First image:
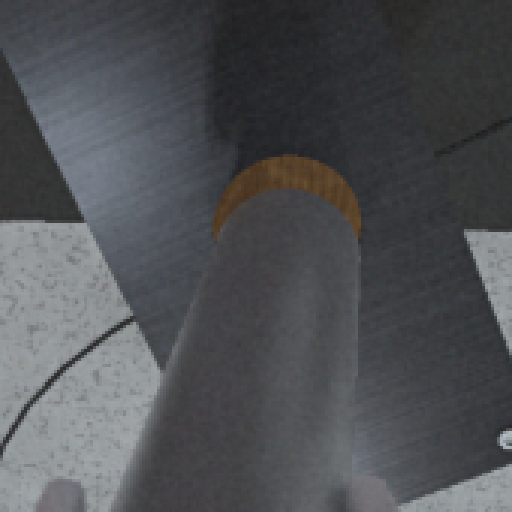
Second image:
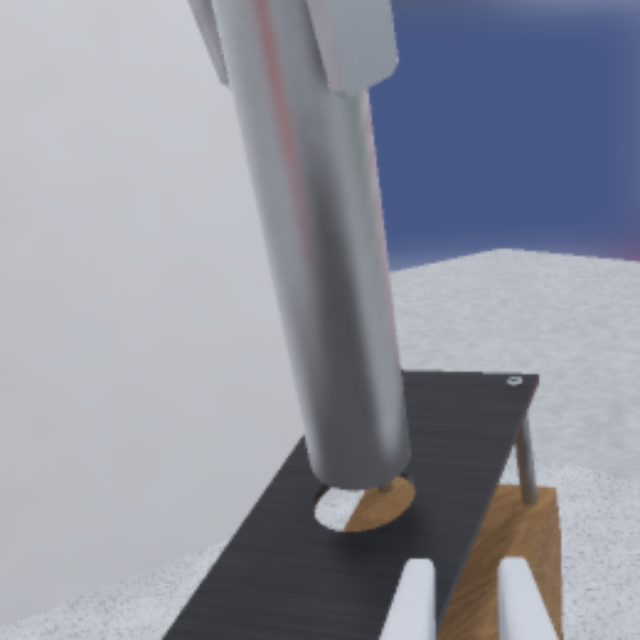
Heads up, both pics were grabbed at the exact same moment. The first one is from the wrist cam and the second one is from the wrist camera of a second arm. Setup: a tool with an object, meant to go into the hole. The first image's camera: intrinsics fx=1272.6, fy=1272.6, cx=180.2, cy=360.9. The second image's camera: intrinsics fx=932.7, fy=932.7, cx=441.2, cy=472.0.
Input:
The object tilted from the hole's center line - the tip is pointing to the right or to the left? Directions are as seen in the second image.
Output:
left

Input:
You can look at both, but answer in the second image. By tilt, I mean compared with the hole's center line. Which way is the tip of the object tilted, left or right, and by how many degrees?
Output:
Left, 3.9 degrees

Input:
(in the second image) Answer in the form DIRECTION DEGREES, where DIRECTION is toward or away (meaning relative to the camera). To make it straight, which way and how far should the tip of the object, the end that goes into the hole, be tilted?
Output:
toward 5.1

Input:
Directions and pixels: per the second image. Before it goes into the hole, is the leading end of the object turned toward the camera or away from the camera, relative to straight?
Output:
away

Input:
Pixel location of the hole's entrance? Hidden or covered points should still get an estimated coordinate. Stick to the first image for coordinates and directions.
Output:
(287, 229)

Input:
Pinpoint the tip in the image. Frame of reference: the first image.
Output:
(286, 259)

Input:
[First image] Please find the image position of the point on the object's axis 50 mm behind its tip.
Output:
(261, 379)

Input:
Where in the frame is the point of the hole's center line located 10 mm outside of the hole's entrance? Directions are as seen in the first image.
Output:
(290, 246)

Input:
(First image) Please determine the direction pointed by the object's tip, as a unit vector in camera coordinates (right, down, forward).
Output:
[0.14, -0.38, 0.91]

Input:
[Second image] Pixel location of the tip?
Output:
(360, 456)

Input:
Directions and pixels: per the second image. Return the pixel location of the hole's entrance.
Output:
(363, 496)

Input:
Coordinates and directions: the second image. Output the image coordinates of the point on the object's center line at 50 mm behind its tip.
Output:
(330, 272)

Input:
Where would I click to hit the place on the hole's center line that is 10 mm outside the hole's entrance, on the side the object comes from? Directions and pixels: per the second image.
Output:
(355, 465)

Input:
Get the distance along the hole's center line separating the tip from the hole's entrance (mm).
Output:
11.5 mm

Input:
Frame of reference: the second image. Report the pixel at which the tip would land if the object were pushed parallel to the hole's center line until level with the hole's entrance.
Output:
(370, 493)

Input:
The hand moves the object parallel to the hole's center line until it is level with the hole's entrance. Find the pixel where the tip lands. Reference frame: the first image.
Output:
(283, 239)

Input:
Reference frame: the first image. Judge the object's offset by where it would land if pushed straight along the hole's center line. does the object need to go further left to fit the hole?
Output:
no

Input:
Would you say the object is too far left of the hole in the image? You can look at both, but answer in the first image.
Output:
Yes
